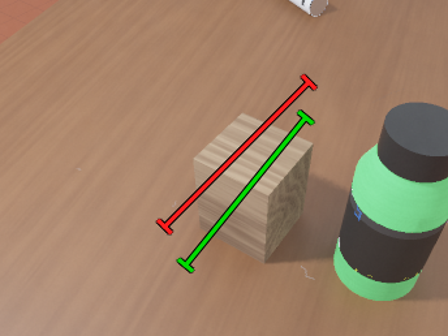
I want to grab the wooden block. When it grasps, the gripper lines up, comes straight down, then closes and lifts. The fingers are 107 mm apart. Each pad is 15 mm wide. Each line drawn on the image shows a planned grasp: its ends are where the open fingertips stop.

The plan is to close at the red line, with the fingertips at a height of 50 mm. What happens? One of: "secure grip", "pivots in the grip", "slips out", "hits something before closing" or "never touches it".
never touches it
